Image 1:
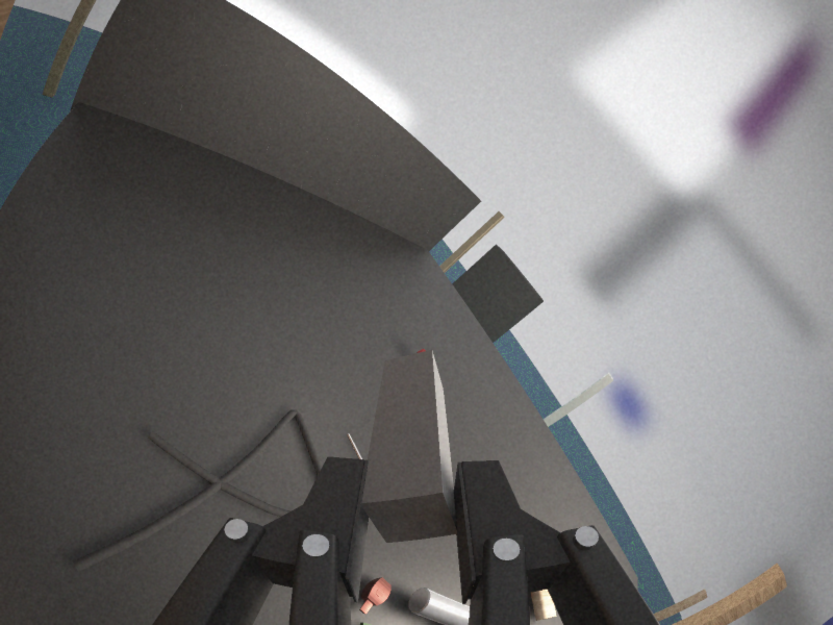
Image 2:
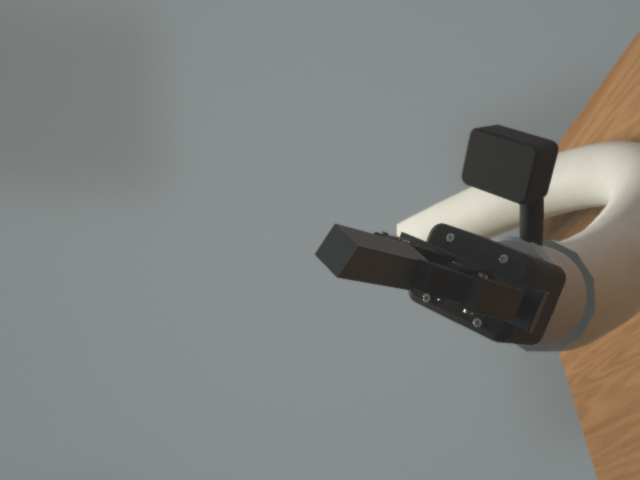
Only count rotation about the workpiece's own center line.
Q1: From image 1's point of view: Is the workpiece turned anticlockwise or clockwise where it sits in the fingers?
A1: Anticlockwise

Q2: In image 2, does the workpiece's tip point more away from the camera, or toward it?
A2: Toward

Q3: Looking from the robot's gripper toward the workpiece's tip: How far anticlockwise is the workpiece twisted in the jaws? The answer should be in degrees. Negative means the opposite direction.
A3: 16
